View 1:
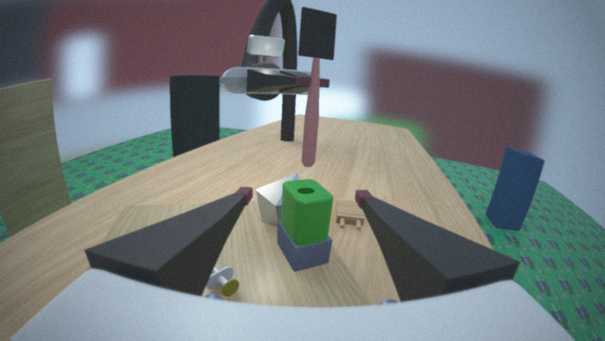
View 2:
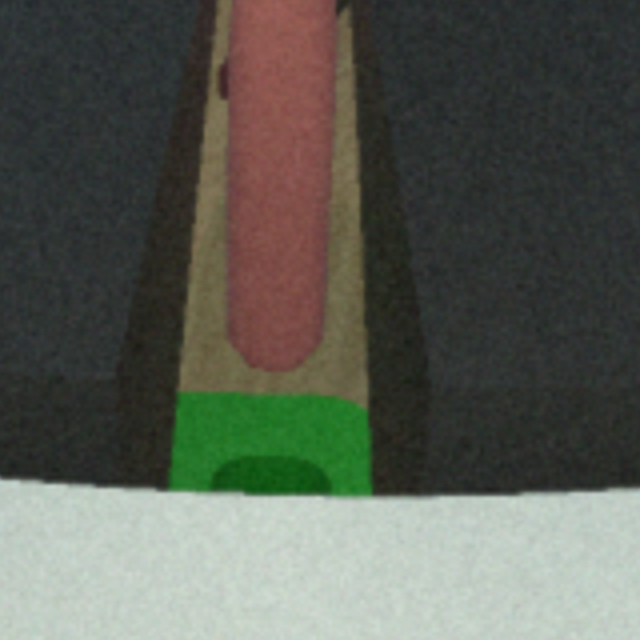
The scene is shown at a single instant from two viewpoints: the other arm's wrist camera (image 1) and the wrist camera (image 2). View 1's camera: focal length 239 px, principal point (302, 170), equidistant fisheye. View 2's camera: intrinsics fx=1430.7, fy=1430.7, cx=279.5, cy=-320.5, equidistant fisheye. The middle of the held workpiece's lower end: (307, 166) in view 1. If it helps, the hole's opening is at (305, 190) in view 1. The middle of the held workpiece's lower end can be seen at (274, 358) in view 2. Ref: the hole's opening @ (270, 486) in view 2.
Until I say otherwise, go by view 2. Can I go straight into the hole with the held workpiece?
Yes. It's lined up and straight, so push it straight in.
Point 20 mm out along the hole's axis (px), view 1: (307, 169)
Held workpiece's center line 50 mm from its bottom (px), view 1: (312, 106)
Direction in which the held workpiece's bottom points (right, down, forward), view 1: [-0.07, 0.94, 0.35]
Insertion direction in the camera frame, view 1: [-0.07, 0.94, 0.35]
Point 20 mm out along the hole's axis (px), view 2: (273, 375)
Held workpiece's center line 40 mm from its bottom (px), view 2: (282, 78)
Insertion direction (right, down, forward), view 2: [-0.02, 0.98, 0.22]
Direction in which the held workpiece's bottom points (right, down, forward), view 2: [-0.02, 0.98, 0.22]
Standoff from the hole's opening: 22.9 mm
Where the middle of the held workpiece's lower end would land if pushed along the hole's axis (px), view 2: (270, 486)
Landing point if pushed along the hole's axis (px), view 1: (305, 190)
